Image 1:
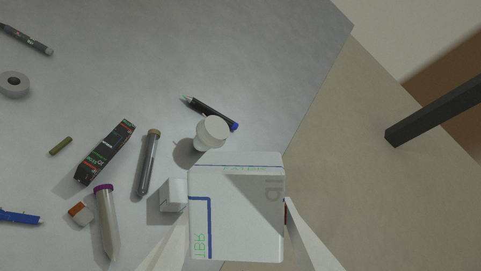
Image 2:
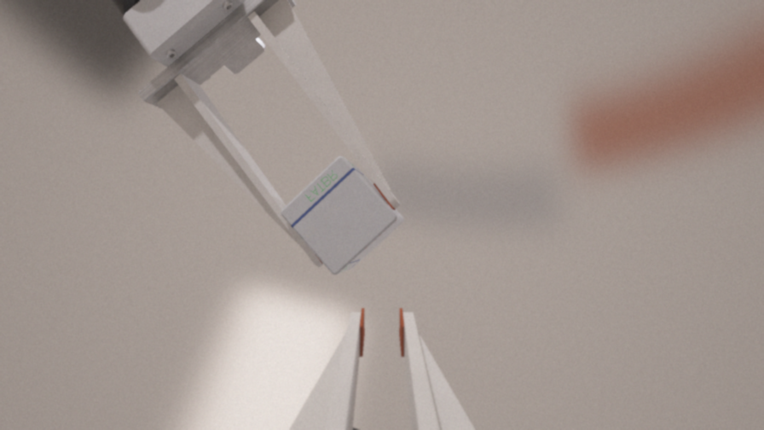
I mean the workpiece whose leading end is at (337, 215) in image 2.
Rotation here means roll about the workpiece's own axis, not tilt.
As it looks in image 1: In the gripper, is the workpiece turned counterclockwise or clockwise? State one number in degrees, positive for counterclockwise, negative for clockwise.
-4.9
